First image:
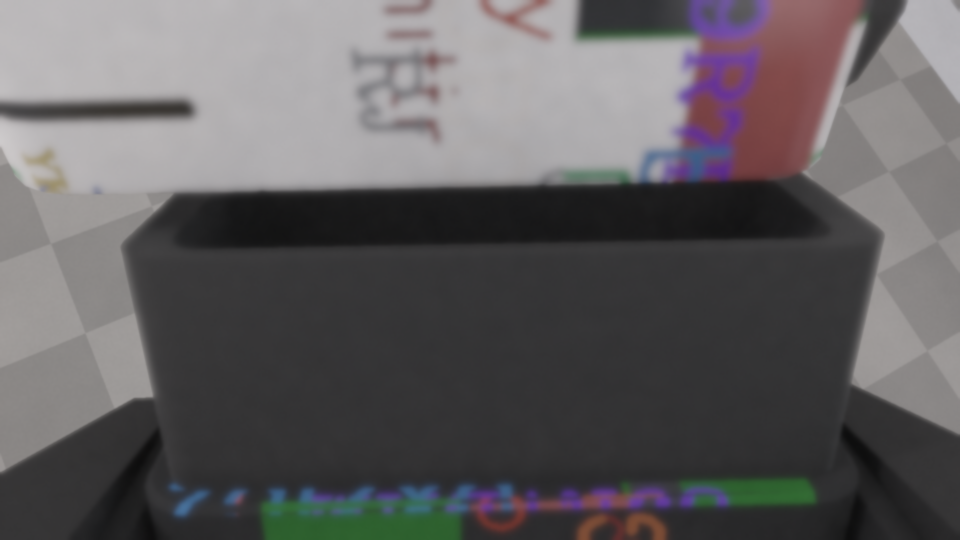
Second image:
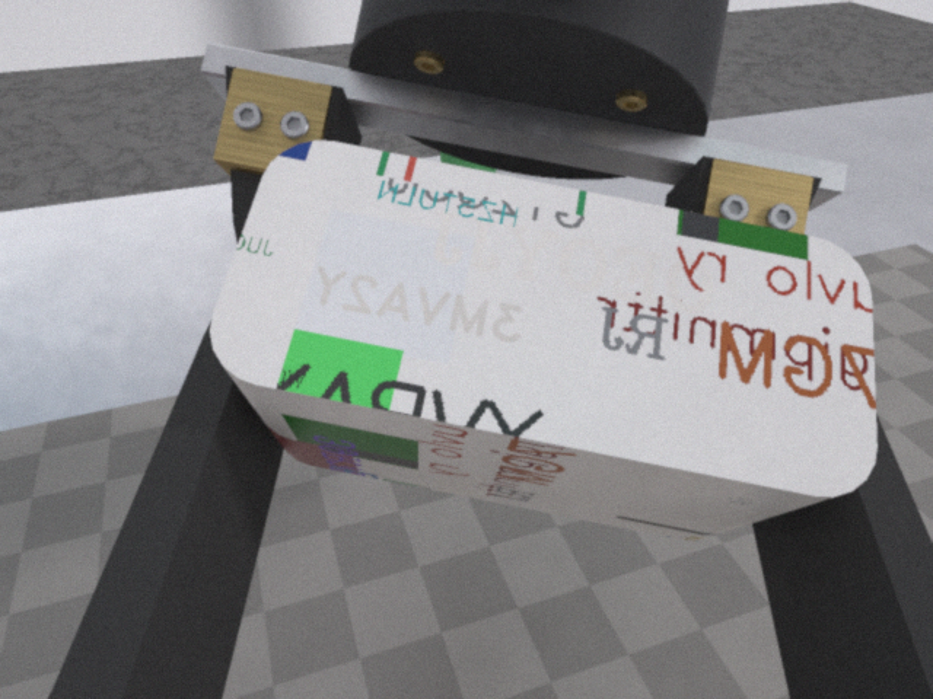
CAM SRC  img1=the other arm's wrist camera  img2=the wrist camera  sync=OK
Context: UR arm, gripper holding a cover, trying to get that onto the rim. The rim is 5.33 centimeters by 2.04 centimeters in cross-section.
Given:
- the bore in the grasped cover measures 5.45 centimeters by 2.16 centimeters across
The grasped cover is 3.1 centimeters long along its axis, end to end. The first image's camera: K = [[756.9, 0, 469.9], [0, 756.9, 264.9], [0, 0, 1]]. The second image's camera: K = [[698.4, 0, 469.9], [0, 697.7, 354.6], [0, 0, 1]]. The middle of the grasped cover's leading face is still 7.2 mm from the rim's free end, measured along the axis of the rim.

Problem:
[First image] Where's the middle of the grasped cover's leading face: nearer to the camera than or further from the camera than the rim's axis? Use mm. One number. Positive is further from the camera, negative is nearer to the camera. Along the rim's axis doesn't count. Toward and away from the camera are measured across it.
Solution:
4.7
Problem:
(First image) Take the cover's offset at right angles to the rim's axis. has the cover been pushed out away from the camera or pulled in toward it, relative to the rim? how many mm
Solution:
pushed out away from the camera, 4.7 mm
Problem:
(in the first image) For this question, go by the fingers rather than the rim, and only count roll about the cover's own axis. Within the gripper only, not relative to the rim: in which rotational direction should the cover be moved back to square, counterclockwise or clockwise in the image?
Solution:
Counterclockwise
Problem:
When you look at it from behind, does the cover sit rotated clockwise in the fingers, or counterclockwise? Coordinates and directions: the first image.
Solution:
clockwise
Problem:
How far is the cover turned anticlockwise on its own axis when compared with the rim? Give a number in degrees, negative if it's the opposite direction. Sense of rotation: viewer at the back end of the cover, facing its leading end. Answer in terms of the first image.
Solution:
0
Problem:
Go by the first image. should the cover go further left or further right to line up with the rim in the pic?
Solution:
further right
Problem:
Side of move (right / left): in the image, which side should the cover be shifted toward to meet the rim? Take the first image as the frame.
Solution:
Right
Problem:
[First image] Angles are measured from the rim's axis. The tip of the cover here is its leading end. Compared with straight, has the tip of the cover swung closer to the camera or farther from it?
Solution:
farther
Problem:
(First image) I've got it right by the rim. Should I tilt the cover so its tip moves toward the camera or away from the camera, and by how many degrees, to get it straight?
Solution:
Tip toward the camera, 17°
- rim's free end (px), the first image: x=498, y=201
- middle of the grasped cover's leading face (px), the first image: x=423, y=98
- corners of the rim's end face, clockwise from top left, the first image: x=105, y=258, x=200, y=168, x=783, y=159, x=902, y=244
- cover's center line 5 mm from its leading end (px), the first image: x=419, y=39
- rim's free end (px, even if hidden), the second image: x=474, y=367
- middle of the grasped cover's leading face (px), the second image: x=512, y=407
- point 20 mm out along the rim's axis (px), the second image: x=477, y=354
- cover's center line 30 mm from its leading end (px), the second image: x=553, y=310
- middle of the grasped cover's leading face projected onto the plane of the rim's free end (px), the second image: x=509, y=408
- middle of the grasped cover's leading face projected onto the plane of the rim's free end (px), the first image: x=426, y=183
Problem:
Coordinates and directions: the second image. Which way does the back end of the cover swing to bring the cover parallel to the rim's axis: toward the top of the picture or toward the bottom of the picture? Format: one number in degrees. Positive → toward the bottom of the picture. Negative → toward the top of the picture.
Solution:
16
